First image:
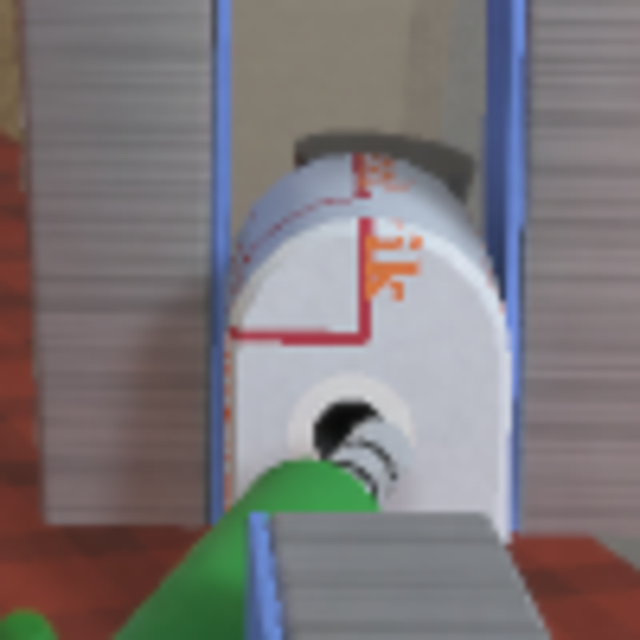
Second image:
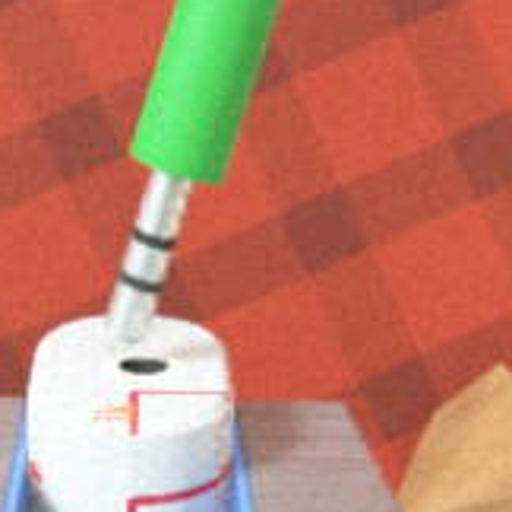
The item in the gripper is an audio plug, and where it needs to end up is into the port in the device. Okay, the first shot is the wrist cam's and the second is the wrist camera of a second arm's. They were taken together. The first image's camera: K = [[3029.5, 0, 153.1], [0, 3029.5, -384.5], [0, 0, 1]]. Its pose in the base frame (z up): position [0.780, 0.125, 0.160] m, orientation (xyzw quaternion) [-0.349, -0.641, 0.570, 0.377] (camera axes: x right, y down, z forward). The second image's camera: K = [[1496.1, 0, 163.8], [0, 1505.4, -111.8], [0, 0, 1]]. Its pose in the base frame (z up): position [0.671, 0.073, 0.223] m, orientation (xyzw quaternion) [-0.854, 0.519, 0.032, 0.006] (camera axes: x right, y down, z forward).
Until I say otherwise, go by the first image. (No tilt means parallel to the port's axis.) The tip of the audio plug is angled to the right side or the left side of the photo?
It is angled to the right side.
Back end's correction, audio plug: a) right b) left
a
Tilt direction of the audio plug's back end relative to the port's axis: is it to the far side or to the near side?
Near side
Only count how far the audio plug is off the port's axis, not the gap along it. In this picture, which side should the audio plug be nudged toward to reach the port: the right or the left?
It should be nudged toward the left.
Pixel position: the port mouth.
[350, 436]
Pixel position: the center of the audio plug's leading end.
[382, 448]
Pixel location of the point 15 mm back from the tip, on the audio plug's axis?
[306, 542]
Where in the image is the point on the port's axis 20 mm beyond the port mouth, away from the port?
[363, 570]
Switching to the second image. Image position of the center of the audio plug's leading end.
[123, 335]
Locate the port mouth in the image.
[143, 366]
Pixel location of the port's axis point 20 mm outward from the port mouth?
[147, 112]
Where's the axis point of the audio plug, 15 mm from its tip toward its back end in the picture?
[180, 153]
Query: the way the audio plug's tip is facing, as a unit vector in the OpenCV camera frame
[-0.30, 0.95, 0.03]
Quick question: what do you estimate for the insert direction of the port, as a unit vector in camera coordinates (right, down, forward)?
[-0.02, 1.00, 0.04]
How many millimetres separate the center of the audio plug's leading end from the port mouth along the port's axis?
2.5 mm
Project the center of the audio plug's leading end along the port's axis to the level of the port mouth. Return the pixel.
[122, 367]
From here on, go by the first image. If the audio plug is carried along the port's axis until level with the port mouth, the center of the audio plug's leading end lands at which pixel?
[380, 433]
